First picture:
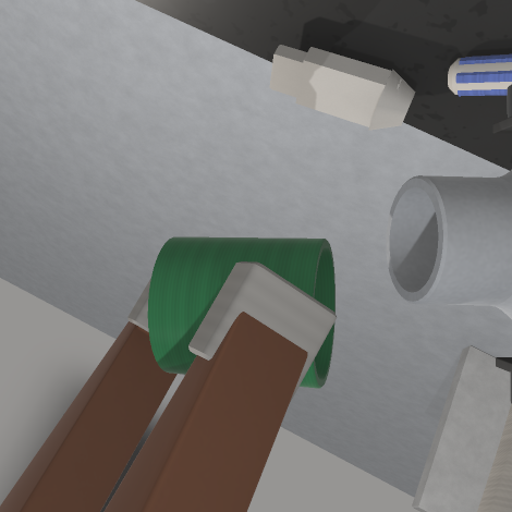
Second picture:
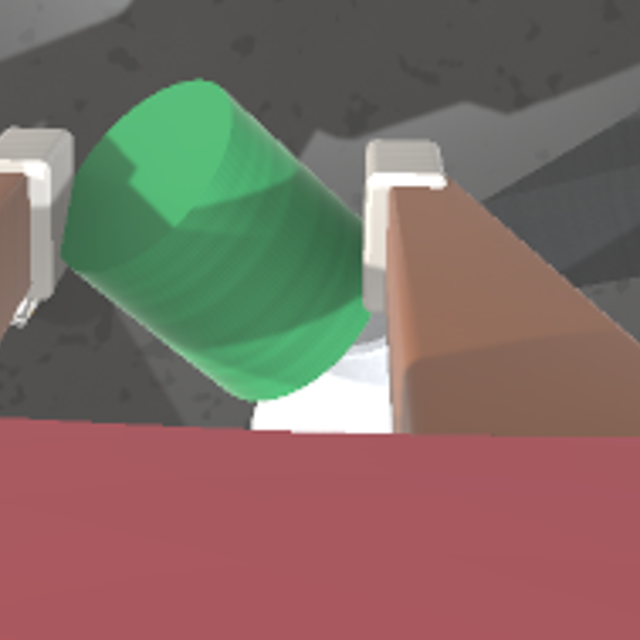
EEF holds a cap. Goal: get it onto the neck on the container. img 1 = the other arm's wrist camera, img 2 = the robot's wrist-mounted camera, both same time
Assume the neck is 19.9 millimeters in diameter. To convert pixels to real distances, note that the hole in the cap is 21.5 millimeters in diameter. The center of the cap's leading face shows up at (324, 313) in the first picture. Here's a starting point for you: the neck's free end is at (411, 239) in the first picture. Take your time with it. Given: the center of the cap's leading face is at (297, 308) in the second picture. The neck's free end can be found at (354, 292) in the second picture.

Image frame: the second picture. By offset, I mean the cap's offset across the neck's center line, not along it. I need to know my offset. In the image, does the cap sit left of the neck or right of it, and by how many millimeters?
Left of it, 7 mm
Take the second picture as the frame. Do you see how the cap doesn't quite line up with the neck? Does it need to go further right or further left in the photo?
It needs to go further right.
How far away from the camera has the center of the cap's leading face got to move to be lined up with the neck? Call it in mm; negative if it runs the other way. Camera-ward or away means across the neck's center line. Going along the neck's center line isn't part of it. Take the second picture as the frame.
11
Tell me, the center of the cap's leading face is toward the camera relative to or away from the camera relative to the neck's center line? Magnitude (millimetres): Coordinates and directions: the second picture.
11 mm toward
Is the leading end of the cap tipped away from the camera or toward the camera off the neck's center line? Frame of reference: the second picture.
toward
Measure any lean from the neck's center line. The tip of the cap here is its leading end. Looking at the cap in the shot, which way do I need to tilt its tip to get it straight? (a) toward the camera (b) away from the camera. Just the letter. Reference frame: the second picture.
b
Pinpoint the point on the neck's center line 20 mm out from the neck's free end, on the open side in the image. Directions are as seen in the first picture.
(284, 237)
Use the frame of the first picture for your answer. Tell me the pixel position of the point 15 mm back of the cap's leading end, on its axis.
(234, 307)
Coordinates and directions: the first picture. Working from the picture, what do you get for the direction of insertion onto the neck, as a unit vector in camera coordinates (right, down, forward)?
[1.00, 0.02, 0.05]
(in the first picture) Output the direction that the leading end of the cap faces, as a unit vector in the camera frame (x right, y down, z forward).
[0.91, 0.02, -0.42]
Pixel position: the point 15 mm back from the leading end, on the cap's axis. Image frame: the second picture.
(210, 233)
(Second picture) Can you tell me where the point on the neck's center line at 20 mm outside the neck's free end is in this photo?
(325, 177)
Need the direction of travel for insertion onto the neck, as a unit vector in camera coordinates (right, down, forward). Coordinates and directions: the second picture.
[0.17, 0.73, 0.66]
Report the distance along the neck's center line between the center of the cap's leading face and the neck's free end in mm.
12 mm
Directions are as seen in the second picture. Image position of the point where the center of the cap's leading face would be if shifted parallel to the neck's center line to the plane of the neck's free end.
(317, 374)
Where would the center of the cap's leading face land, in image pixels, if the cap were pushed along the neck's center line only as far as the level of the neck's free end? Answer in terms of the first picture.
(398, 314)
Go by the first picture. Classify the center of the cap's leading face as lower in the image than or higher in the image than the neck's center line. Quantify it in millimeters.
12 mm lower
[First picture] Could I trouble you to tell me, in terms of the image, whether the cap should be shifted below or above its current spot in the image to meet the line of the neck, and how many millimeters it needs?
Above, 12 mm
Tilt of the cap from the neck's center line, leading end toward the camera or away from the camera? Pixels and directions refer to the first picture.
toward
